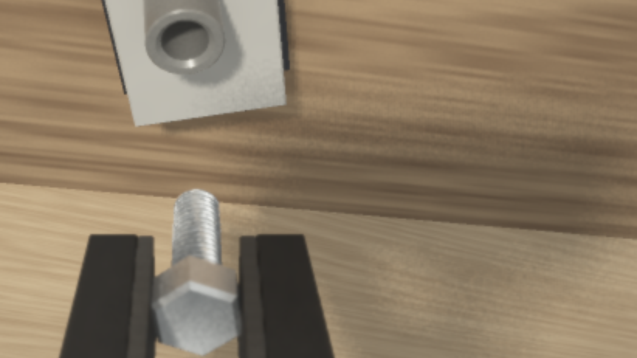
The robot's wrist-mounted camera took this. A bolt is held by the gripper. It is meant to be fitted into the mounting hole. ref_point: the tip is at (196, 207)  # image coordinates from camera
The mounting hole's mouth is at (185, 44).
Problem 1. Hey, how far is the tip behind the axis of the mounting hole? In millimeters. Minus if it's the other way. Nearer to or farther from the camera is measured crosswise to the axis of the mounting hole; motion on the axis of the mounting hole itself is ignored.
+15.1

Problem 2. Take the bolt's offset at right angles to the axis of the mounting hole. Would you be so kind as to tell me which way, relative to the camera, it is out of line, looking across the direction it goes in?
Away from the camera

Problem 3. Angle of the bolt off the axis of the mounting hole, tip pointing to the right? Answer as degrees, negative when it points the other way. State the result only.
+3

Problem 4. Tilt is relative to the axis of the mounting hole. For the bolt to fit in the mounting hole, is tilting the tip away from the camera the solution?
No

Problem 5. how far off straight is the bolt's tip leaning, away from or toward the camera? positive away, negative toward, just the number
+12°
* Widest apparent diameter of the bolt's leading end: 45 px
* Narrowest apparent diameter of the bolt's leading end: 37 px
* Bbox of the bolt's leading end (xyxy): [174, 188, 219, 225]
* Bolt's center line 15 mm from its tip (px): (196, 262)
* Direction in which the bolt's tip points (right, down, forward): [0.00, -0.53, 0.85]
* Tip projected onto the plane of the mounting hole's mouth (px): (187, 108)
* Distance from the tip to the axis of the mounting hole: 15.1 mm
